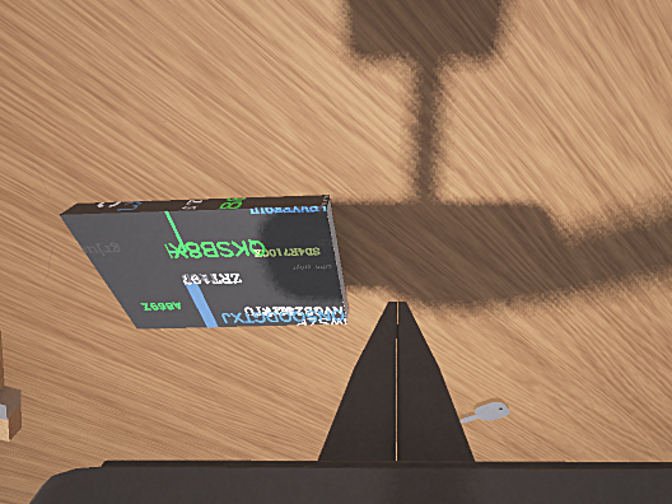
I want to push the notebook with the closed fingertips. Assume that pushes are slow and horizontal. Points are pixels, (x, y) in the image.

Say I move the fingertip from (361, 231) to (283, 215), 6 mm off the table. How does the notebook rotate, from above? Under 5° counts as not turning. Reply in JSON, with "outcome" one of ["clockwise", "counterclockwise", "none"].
{"outcome": "counterclockwise"}
